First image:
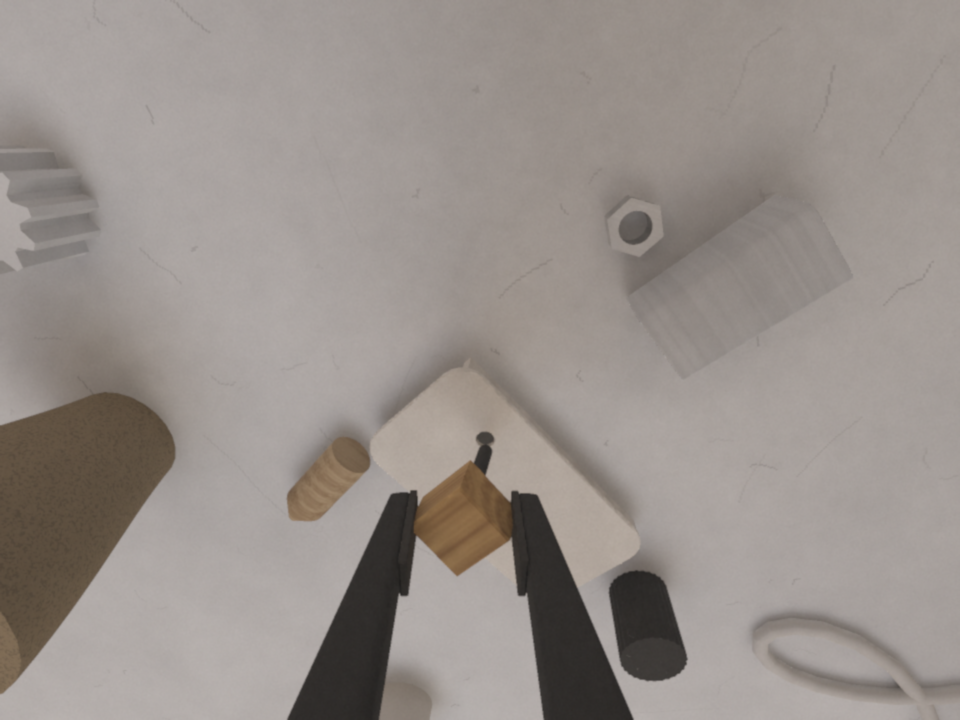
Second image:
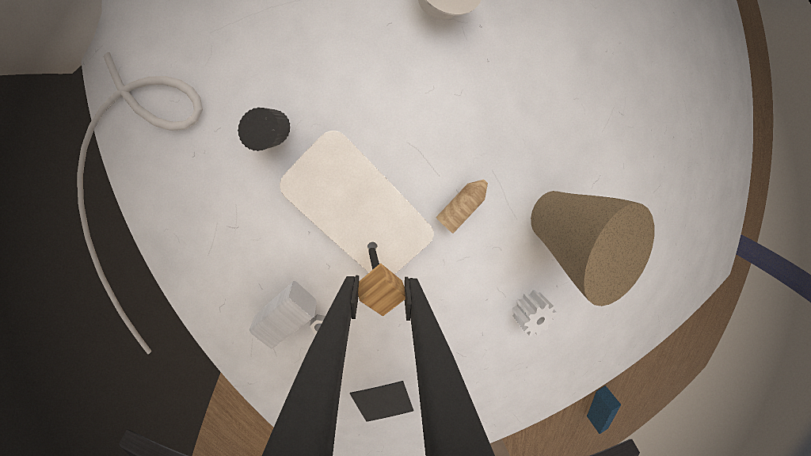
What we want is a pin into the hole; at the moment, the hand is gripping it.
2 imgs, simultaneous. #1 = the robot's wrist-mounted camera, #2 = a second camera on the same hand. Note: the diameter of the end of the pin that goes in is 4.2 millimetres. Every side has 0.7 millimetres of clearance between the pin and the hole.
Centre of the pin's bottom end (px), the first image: [485, 451]
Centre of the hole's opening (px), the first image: [485, 439]
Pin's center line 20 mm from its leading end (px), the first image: [474, 485]
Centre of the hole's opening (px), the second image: [372, 246]
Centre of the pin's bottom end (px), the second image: [372, 250]
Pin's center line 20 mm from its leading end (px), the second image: [377, 271]
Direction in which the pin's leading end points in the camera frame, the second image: [-0.21, -0.49, 0.85]
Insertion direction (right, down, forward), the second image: [-0.16, -0.37, 0.92]
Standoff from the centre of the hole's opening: 5.9 mm
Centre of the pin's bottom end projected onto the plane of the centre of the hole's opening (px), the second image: [371, 246]
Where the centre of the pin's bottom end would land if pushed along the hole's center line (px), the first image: [487, 440]

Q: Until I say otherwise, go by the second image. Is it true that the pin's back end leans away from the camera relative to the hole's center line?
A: Yes

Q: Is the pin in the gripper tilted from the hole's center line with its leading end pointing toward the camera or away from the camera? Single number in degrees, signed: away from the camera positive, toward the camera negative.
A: -8

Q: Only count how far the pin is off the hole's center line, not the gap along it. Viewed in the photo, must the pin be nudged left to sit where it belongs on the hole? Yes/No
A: No

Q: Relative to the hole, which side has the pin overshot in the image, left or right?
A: Left

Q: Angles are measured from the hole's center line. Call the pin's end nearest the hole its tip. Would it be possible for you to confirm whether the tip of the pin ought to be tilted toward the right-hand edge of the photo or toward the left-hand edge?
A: It ought to be tilted toward the right-hand edge.

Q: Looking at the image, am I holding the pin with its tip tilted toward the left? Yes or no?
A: Yes
